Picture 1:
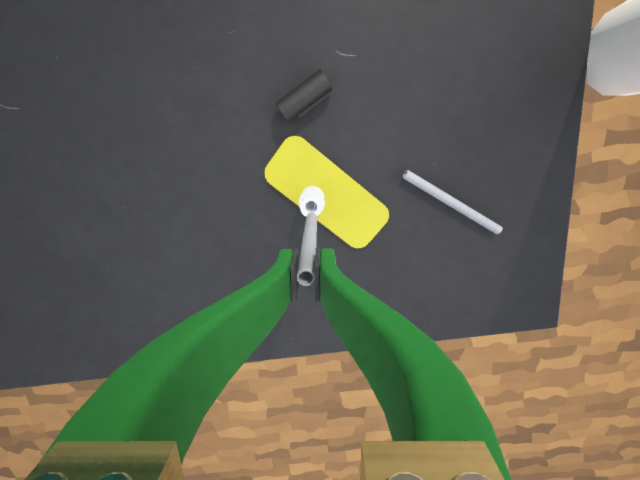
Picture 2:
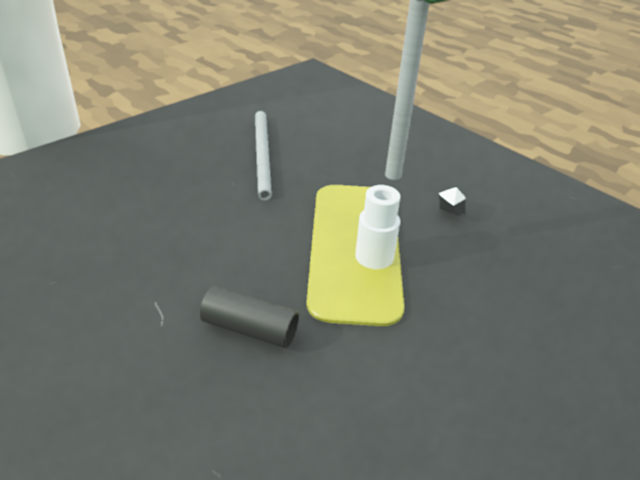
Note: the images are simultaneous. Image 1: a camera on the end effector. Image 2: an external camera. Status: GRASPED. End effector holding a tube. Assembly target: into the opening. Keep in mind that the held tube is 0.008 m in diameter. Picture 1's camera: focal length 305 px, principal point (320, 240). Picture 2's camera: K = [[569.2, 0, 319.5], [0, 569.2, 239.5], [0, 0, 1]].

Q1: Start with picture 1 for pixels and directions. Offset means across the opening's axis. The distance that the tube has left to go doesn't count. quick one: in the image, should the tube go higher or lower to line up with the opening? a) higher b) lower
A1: a
